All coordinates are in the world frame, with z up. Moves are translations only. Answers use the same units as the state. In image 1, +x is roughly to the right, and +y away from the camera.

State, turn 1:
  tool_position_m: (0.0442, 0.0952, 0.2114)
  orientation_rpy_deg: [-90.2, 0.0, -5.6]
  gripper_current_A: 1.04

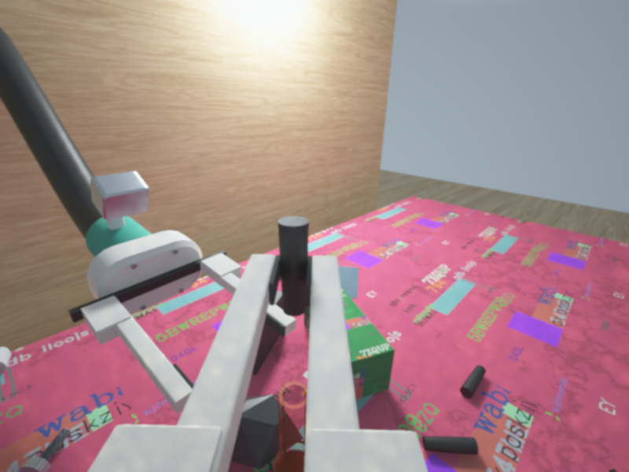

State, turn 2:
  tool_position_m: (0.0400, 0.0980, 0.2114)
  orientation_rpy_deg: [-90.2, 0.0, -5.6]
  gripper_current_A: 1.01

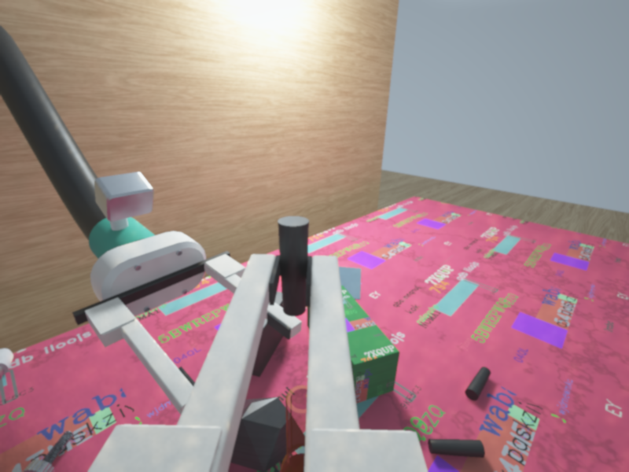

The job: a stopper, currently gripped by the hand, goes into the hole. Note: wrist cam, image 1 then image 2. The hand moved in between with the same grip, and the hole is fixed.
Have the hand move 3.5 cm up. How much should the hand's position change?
(0.0000, 0.0000, 0.0350)
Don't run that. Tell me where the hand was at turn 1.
(0.0442, 0.0952, 0.2114)
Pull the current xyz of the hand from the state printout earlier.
(0.0400, 0.0980, 0.2114)
